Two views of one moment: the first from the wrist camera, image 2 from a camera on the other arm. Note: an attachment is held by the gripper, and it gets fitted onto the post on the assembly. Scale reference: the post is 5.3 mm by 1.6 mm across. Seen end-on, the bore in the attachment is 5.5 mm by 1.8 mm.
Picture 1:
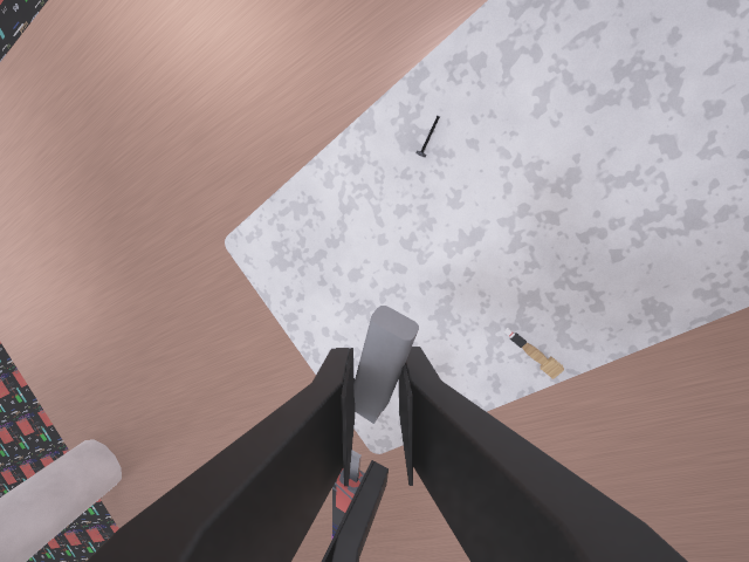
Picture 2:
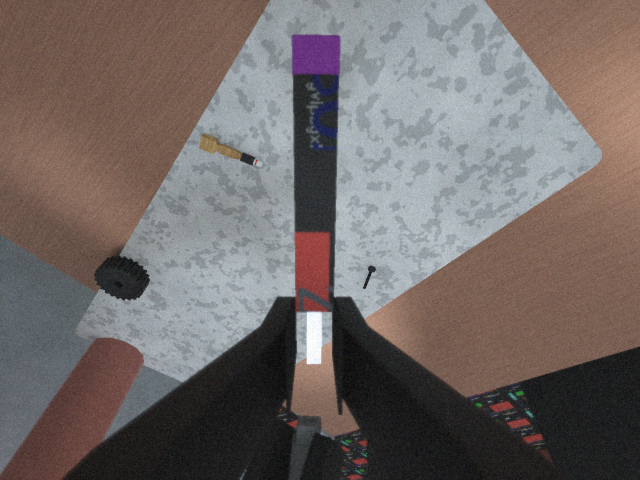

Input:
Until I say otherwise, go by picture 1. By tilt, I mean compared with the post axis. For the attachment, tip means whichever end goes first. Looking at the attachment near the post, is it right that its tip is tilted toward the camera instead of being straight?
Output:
No
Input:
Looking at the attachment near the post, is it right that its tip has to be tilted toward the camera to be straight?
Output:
Yes
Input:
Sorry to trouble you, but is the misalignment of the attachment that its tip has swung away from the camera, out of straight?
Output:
Yes
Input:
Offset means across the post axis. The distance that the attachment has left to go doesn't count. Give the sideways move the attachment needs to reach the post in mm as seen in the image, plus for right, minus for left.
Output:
-2 mm
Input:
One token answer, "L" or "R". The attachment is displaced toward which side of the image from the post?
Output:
R
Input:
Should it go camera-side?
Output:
Yes.
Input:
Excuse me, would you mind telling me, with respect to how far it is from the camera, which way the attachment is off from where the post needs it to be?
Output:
Too far from the camera
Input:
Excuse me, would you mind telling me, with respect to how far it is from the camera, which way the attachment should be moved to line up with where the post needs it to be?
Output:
Nearer the camera
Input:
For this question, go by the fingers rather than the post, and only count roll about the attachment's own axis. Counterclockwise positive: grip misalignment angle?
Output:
-31.0°
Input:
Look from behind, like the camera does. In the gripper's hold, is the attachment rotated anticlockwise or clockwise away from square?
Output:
It's rotated clockwise by 31.0 degrees.
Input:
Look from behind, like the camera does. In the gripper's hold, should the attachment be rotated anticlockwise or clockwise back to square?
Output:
It should be rotated anticlockwise by 31.0 degrees.
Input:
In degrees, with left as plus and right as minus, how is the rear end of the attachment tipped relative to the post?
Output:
-5.7°
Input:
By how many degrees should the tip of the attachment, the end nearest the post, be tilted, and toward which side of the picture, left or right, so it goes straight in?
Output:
5.7° to the right
